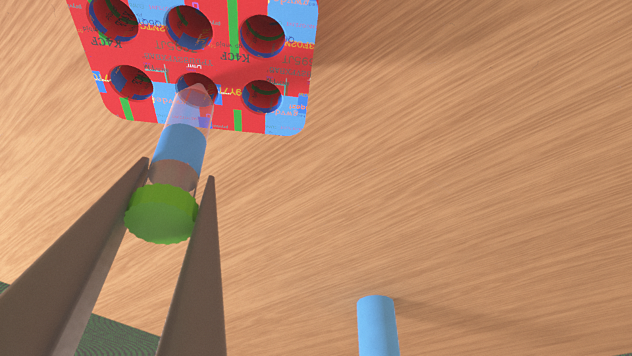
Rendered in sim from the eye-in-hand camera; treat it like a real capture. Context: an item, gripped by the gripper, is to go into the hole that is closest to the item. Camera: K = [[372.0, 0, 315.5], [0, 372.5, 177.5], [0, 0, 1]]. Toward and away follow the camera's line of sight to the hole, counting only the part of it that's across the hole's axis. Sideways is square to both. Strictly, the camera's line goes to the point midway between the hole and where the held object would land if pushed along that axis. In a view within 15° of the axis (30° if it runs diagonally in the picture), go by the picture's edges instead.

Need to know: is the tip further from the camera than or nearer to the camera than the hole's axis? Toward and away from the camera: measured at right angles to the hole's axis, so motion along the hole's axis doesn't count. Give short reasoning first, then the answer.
Tip at (199, 87), hole at (197, 91)
Gap along the axis ≈ 2.2 mm
Pushed straight in, it lands at (200, 84)
Its miss has a component of 7.5 px nearer to the camera
Scale that way ≈ 1.74 px/mm
Offset = 7.5 / 1.74 = 4.3 mm
Final answer: Nearer

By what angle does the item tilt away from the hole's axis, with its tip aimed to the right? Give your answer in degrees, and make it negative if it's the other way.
-3

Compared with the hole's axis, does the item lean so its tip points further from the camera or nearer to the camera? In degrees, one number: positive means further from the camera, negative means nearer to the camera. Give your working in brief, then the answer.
Tip at (199, 87)
50 mm back along its center line: (178, 161)
If it were straight, that would be at (167, 166)
The difference has a component of 7.8 px nearer to the camera
At about 1.85 px/mm, that's 7.8 / 1.85 = 4.2 mm
Its back end leans asin(4.2 / 50) = 5° that way, so its tip points further from the camera
Final answer: 5

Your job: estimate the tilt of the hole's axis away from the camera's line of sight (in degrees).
38

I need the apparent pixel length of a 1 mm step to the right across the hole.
2.3

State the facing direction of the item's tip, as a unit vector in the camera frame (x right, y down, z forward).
[-0.07, -0.70, 0.71]

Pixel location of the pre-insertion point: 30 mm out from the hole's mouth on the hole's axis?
(180, 133)
